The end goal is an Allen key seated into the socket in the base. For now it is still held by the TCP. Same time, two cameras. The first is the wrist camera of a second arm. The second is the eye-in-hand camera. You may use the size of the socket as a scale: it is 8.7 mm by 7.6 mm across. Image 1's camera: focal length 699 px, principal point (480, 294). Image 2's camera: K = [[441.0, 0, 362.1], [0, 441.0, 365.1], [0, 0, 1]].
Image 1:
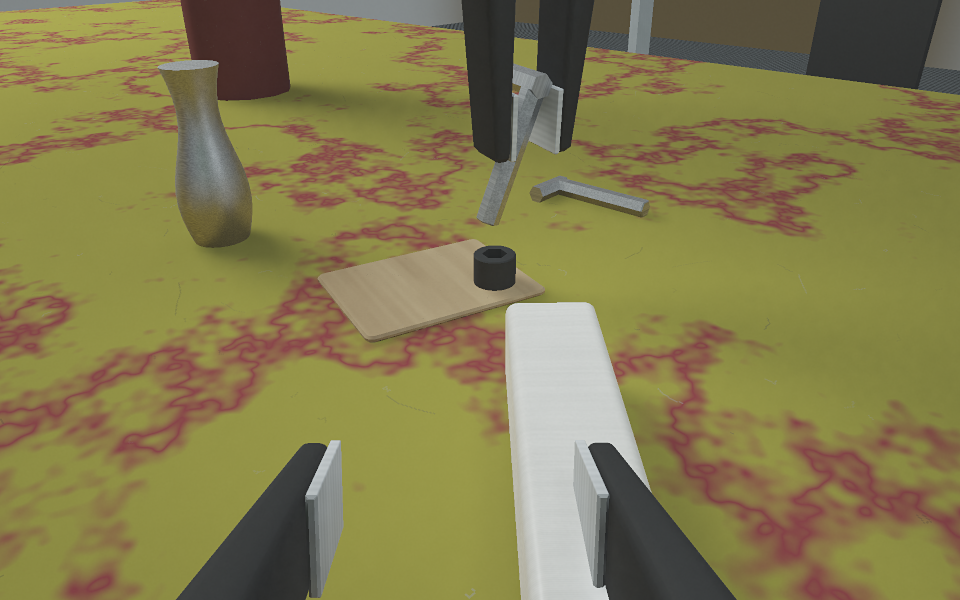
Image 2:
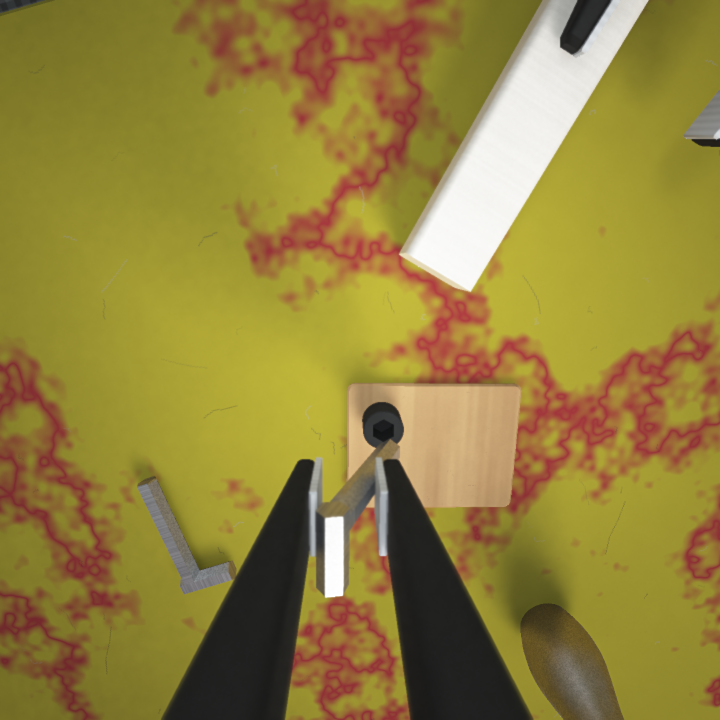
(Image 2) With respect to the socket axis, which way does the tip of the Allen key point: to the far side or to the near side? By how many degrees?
6° to the far side
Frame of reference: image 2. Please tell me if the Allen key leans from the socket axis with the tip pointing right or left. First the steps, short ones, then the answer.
Tip at (390, 450)
50 mm back along its center line: (328, 530)
If it were straight, that would be at (410, 541)
The difference has a component of 78.2 px left
At about 4.35 px/mm, that's 78.2 / 4.35 = 18.0 mm
Its back end leans asin(18.0 / 50) = 21° that way, so its tip points right
Answer: right
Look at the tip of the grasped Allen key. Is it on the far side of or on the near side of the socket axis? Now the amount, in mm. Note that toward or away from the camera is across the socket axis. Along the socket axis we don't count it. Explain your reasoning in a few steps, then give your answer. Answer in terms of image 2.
Image 2: tip at (390, 450), socket at (383, 430)
Image 1: tip at (487, 222), socket at (494, 253)
Let g be the gap along the axis, d the offset away from image 2's camera, and s the offset to the right in image 2
s ≈ 0.9 mm
In image 2 it looks 6.7 mm out along the axis: 0.38 g + 0.93 d - 0.01 s = 6.7
In image 1 it looks 10.6 mm out along the axis: 0.91 g + 0.31 d - 0.28 s = 10.6
Solving: g = 11.0 mm, d = 2.7 mm
Answer: 2.7 mm to the far side
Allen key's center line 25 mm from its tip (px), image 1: (511, 152)
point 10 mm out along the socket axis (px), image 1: (494, 226)
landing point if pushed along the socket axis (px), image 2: (387, 437)
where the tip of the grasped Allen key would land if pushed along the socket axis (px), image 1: (487, 251)
